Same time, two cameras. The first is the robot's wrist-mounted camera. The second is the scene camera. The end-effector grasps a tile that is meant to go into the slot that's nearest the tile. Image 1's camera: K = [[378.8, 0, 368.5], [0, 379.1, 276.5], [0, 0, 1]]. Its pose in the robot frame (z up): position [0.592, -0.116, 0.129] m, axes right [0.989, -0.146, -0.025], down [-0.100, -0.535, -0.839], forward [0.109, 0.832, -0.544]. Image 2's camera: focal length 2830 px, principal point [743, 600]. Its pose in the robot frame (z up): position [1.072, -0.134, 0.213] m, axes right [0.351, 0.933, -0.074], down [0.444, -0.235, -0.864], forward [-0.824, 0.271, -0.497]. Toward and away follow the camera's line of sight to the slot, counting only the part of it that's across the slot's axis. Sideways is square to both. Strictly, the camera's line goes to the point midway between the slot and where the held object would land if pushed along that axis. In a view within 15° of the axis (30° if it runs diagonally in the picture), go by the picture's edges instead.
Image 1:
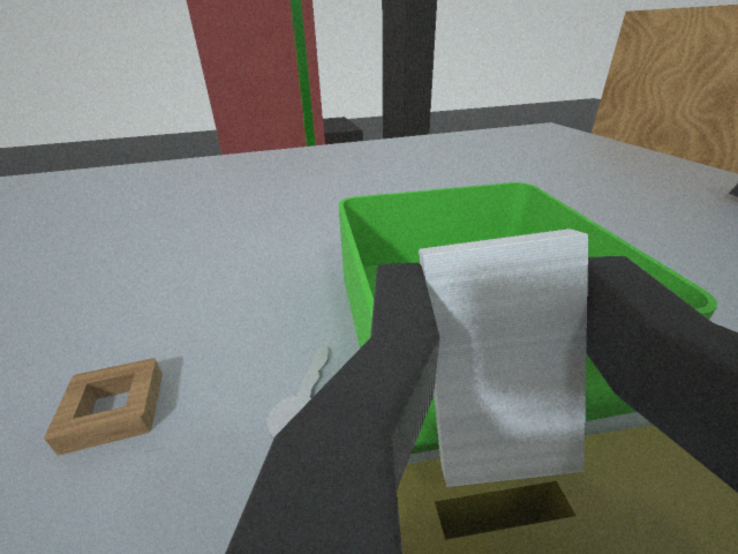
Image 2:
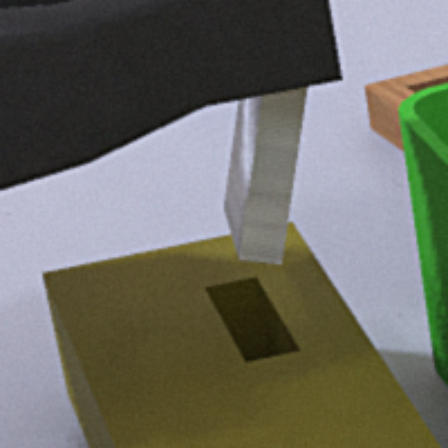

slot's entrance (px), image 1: [504, 508]
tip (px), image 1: [509, 469]
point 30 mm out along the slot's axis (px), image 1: [527, 438]
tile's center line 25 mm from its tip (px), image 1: [505, 378]
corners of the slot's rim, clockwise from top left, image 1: [434, 501], [556, 480], [576, 516], [445, 540]
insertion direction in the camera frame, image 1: [0.03, 0.84, 0.54]
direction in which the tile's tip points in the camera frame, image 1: [0.14, 0.95, 0.26]
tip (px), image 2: [251, 236]
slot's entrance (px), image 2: [251, 318]
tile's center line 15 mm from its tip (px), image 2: [264, 148]
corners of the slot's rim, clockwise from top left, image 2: [204, 287], [256, 276], [300, 350], [245, 362]
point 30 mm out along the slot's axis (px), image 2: [221, 149]
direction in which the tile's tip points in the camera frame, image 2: [-0.20, 0.92, 0.33]
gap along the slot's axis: 14.2 mm
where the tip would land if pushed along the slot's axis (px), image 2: [265, 315]
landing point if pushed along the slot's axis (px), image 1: [500, 499]

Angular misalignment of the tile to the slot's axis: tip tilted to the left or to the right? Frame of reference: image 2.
left

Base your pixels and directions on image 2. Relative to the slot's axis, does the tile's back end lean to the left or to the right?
right

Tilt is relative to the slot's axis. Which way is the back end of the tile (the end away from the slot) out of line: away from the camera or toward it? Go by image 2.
Away from the camera

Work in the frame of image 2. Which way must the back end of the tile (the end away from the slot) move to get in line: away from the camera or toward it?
Toward it

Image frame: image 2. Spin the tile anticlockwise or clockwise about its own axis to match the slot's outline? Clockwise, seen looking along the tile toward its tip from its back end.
anticlockwise
